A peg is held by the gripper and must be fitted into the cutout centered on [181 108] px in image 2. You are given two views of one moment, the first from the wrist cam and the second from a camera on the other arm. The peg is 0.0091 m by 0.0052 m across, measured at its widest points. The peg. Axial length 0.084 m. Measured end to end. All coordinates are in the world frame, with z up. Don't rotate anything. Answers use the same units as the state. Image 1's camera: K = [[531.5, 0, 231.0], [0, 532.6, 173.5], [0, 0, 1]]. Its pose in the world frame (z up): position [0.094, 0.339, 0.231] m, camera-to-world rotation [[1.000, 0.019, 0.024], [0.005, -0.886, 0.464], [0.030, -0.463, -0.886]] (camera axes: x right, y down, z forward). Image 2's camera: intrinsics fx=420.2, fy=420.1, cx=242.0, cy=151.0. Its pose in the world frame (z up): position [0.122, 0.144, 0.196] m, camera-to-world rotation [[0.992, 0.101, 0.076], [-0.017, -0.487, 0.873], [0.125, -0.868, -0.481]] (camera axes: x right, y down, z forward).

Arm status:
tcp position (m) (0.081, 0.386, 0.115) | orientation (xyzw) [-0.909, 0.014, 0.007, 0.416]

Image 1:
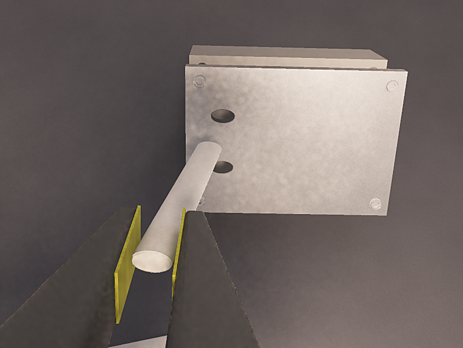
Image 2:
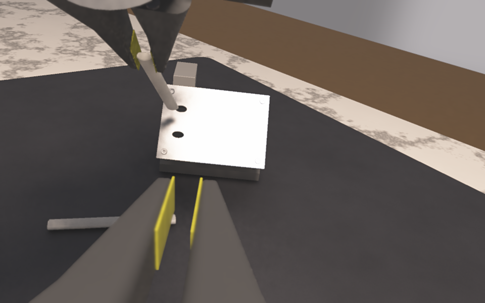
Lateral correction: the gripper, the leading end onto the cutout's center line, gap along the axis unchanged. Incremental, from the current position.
(0.005, 0.004, 0.004)
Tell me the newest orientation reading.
[-0.909, 0.014, 0.007, 0.416]
